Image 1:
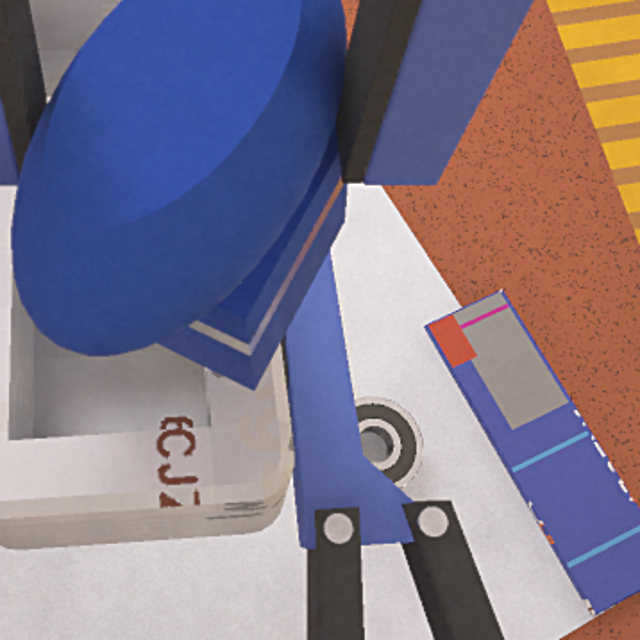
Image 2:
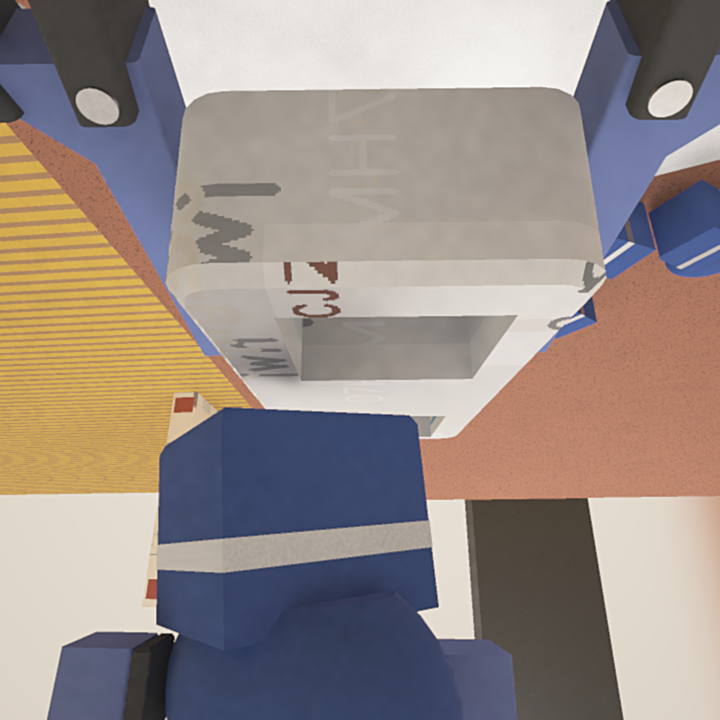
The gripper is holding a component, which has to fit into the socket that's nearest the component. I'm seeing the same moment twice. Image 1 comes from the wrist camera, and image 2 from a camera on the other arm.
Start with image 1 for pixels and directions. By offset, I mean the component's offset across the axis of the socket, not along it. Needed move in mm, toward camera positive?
5 mm
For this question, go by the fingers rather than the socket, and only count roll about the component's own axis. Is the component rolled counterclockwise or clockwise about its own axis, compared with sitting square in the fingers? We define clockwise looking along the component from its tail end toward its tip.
Clockwise
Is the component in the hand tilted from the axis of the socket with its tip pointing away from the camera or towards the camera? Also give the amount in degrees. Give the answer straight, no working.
1° towards
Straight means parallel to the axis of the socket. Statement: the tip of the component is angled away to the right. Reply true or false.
true
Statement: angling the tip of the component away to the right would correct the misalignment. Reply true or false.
false
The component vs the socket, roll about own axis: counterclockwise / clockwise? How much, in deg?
33° clockwise
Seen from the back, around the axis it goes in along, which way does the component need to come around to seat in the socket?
Counterclockwise
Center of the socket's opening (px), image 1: [106, 338]
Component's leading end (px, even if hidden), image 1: [211, 266]
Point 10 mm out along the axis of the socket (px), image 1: [100, 312]
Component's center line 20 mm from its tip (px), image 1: [199, 197]
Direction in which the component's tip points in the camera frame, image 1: [0.11, 0.50, 0.86]
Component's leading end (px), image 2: [282, 430]
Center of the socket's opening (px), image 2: [390, 353]
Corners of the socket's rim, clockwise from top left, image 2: [274, 317], [518, 315], [472, 379], [301, 381]
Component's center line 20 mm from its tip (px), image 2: [288, 570]
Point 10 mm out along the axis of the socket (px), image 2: [392, 421]
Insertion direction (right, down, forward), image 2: [-0.01, -0.96, 0.30]
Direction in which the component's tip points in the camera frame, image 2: [-0.09, -0.95, 0.29]
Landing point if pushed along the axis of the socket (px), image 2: [284, 366]
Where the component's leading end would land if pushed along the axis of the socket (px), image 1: [211, 295]
